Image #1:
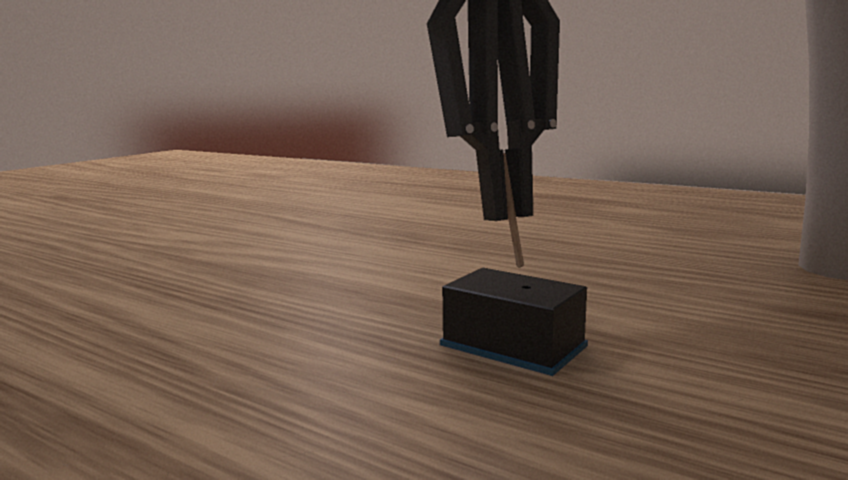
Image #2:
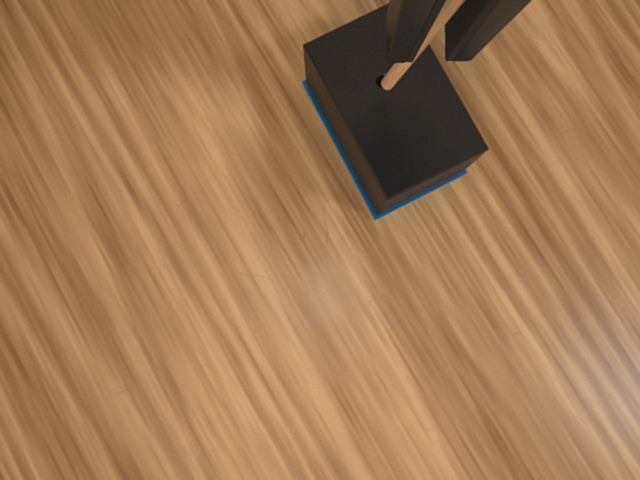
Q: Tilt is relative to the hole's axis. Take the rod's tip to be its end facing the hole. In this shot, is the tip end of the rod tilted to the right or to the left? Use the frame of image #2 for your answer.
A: It's tilted to the left.

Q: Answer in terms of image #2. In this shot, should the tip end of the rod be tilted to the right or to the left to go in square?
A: It should be tilted to the right.

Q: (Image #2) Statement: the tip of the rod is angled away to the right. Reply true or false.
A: false

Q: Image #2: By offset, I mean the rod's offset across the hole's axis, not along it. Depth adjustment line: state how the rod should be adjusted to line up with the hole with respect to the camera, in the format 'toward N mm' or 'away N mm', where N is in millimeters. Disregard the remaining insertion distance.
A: away 6.1 mm

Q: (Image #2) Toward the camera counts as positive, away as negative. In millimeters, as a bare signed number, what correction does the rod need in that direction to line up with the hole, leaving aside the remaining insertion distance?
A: -6.1
